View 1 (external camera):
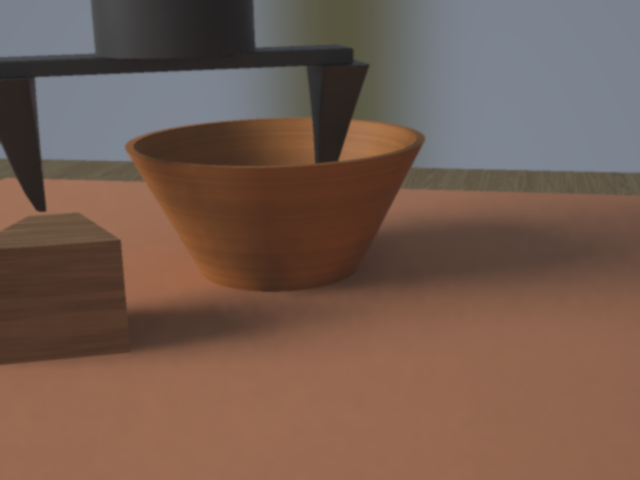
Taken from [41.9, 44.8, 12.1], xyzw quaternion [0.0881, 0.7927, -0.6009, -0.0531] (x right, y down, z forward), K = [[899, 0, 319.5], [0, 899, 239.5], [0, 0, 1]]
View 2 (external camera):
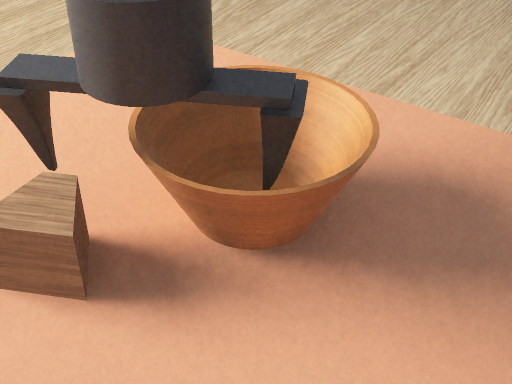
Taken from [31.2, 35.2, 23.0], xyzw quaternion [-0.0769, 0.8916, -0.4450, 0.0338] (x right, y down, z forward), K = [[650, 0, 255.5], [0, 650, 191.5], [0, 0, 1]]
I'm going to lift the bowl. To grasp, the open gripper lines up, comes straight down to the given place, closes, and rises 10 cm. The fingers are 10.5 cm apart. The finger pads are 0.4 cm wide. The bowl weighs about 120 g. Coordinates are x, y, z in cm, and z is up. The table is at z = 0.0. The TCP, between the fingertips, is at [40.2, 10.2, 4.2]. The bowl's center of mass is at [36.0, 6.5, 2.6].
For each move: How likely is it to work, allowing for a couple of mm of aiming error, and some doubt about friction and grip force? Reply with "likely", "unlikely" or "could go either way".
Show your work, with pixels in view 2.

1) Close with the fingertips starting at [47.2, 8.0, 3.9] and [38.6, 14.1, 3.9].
Open fingertips: [44, 145] and [167, 236]
Their height above the table: 3.9 cm
Way in: clear.
Between the pads: nothing. They close 1.1 cm to the side of it.
Answer: unlikely
